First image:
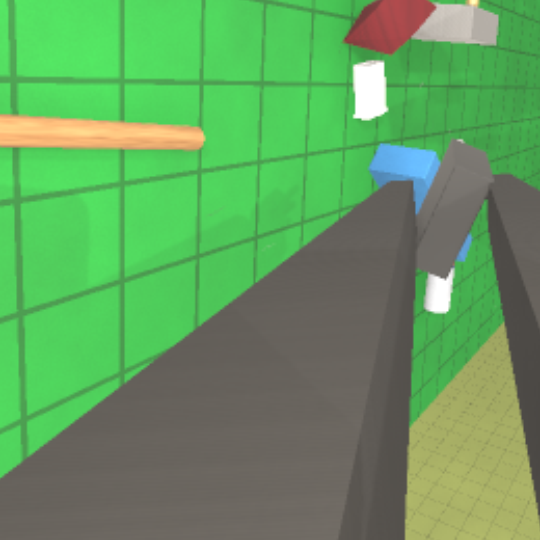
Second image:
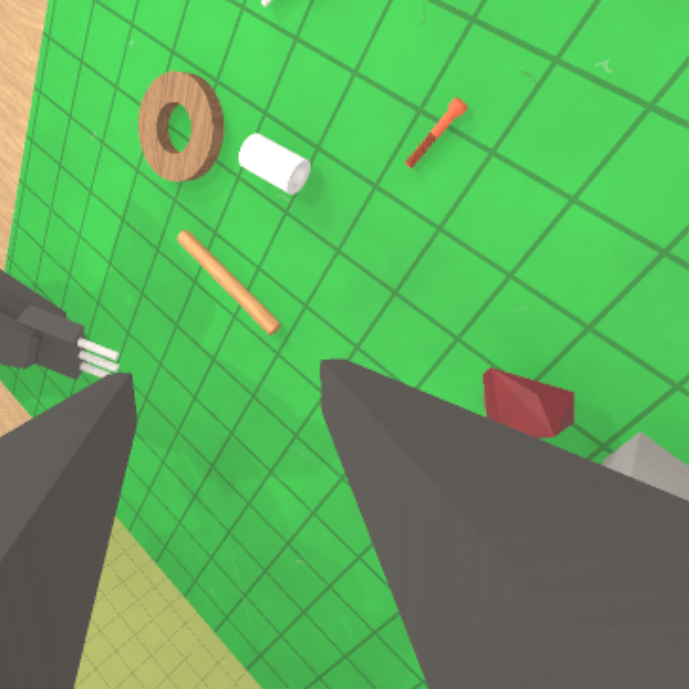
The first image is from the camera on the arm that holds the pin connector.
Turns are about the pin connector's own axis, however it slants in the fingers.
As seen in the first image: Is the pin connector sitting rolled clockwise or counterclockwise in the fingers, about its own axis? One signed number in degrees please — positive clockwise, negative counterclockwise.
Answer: 27.5
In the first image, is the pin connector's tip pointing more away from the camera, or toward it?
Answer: Away
